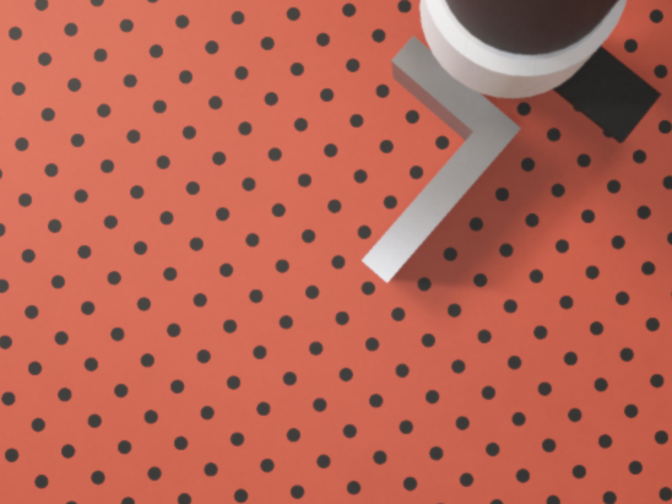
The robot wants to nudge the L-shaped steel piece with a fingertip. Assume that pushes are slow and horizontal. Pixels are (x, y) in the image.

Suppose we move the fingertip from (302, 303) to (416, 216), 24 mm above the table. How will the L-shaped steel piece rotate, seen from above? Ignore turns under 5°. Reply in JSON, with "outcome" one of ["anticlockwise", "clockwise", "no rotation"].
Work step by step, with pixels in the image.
In the image, it goes mostly right.
The center of mass is at (440, 160).
The push's line passes below the center of mass.
Pushing right, below the center of mass, turns it counterclockwise.
Answer: {"outcome": "anticlockwise"}
